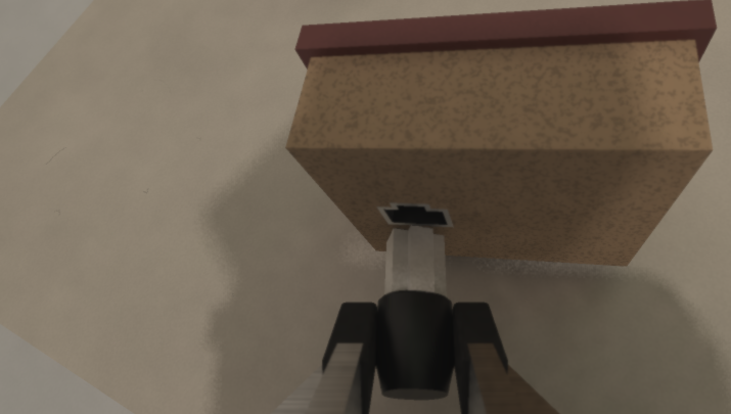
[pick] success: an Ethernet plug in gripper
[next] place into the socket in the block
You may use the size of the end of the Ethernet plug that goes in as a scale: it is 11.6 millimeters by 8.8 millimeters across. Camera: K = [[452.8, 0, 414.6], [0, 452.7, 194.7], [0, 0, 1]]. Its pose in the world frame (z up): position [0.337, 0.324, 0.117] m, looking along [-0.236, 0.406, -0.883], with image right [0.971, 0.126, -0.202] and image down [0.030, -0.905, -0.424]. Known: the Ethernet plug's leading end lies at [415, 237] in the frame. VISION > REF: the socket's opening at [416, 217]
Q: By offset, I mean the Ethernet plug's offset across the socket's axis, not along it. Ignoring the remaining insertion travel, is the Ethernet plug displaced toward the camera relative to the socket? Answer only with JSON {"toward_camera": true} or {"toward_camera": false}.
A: {"toward_camera": false}

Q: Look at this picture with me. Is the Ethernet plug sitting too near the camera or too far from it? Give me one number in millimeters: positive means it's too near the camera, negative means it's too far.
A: -9 mm

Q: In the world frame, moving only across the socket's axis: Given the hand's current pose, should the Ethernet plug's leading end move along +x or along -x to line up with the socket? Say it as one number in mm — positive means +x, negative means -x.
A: 2
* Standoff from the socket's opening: 2 mm

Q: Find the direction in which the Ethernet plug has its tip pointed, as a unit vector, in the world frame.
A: [-0.16, 0.98, -0.15]
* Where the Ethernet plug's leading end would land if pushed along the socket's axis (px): [415, 231]

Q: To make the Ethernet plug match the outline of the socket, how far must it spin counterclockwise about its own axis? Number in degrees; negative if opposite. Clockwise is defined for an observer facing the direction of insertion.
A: 27.1

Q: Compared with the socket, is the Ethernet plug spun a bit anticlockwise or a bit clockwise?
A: clockwise
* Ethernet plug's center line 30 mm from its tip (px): [415, 377]
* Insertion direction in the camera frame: [0.13, -0.91, 0.41]

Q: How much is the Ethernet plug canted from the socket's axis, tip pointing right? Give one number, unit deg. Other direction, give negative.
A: -6.7

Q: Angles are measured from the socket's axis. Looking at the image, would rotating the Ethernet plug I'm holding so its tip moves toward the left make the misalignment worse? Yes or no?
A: Yes
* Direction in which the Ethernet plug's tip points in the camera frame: [0.00, -0.83, 0.56]

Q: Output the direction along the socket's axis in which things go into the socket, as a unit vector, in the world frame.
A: [0.00, 1.00, 0.00]

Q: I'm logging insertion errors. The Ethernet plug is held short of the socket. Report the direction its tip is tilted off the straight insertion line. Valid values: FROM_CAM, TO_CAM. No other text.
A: FROM_CAM
